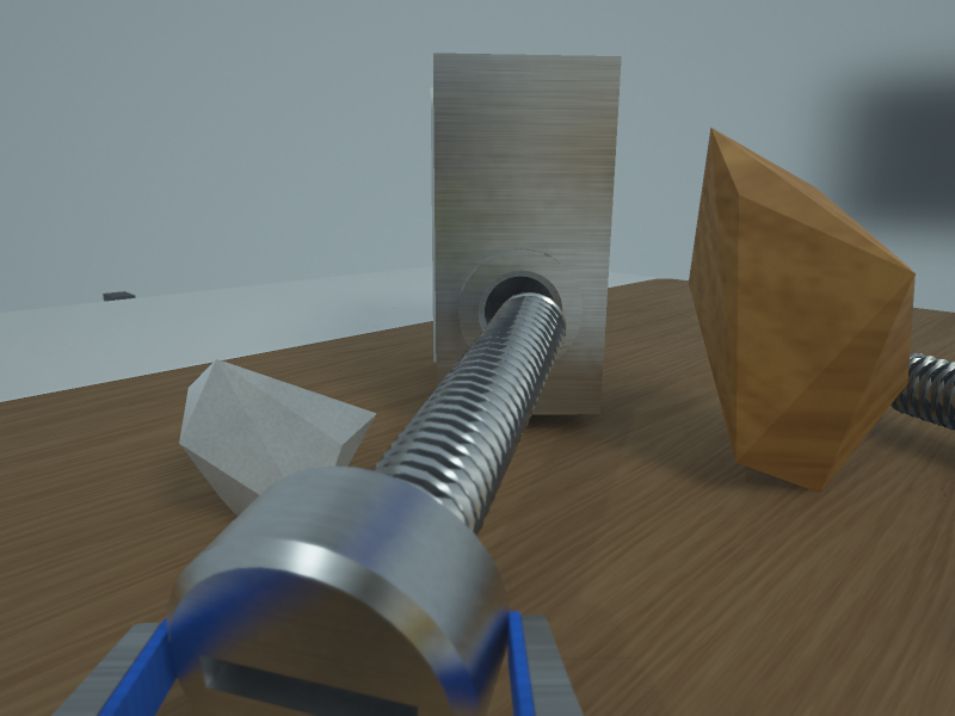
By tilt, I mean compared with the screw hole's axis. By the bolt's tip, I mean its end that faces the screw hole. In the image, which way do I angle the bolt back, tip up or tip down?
Tip down

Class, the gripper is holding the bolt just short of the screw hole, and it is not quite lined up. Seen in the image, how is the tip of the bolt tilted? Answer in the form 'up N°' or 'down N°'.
up 7°

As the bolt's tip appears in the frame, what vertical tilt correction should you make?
Tip tilted down

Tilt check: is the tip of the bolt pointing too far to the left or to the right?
right

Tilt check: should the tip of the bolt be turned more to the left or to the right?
left

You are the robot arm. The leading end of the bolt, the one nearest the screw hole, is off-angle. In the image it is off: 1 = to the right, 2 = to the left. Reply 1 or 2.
1

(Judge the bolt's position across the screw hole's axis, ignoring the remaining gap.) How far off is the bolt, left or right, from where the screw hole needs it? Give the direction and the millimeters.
1.0 mm right

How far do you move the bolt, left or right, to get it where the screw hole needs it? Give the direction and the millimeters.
1.0 mm left
